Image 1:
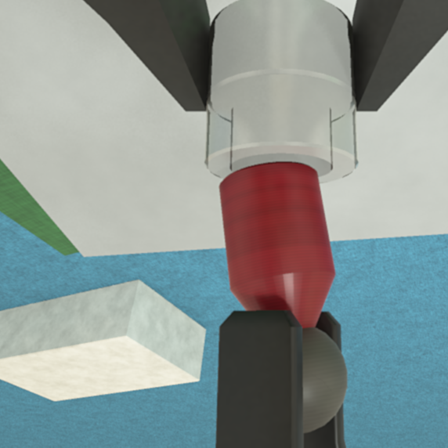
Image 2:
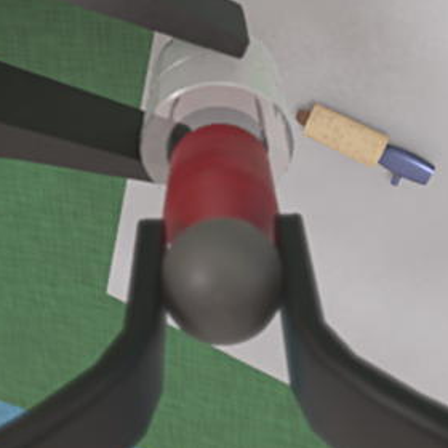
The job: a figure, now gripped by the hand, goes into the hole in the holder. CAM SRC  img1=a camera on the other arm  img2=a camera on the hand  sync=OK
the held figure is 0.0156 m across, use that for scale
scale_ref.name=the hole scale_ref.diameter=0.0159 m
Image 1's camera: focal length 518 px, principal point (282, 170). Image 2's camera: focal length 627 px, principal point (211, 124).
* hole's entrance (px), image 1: (281, 168)
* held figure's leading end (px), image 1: (268, 179)
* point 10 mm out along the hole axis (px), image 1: (281, 233)
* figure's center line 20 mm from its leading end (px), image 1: (287, 309)
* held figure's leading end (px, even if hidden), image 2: (220, 168)
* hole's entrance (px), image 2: (217, 151)
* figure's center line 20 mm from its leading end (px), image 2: (221, 237)
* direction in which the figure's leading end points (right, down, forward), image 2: [0.01, -0.37, 0.93]
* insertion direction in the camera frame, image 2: [-0.01, -0.51, 0.86]
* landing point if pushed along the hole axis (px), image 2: (219, 163)
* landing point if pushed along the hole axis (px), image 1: (268, 171)
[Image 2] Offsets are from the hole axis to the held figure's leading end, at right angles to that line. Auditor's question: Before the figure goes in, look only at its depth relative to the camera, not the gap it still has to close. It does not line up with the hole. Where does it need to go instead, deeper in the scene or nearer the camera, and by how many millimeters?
Nearer the camera, 2.4 mm
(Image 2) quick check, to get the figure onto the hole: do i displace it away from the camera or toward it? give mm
toward the camera, 2.4 mm
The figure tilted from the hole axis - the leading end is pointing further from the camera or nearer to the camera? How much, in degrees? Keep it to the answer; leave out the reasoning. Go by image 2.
9.3° further
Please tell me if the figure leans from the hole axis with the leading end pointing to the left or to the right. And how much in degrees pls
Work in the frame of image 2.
0.7° right
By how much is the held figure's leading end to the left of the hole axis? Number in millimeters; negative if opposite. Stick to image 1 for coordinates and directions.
+2.0
